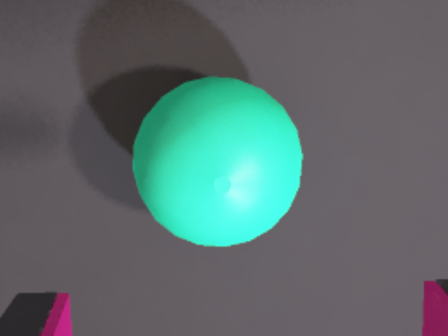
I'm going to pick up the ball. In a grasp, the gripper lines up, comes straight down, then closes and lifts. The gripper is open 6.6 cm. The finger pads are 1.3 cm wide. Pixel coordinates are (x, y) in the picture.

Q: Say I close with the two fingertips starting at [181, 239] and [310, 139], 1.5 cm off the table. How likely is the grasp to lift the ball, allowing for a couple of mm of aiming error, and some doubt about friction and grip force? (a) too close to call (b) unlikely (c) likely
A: a
